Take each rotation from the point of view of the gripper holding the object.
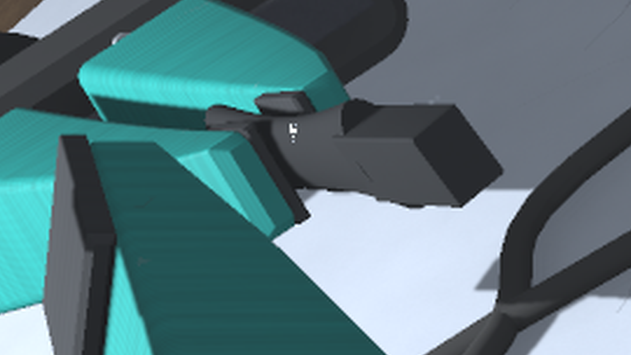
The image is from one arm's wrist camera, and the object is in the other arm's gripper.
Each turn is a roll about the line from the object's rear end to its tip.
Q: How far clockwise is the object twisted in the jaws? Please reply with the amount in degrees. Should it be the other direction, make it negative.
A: 6.0
